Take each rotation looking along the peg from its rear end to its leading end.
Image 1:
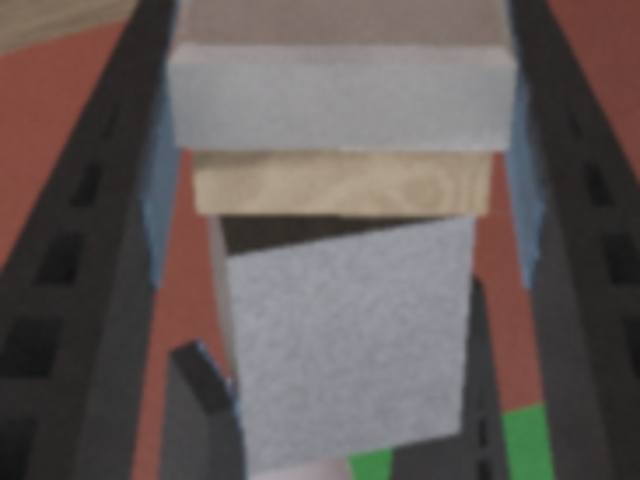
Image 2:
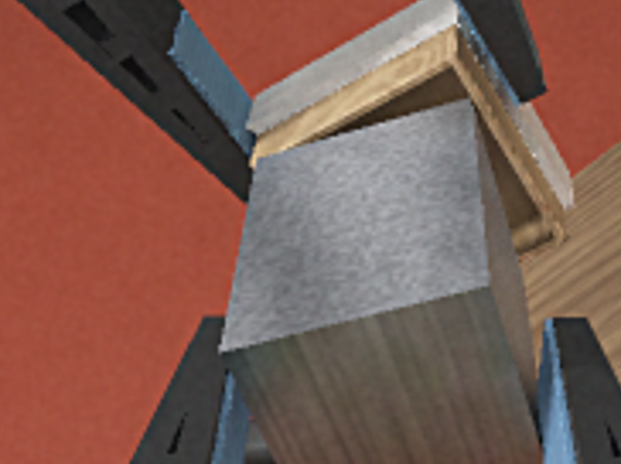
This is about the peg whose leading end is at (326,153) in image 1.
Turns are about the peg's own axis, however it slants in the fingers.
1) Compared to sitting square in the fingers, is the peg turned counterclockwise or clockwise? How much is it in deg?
17° counterclockwise
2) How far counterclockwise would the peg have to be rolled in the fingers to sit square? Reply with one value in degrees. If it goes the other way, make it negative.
-17
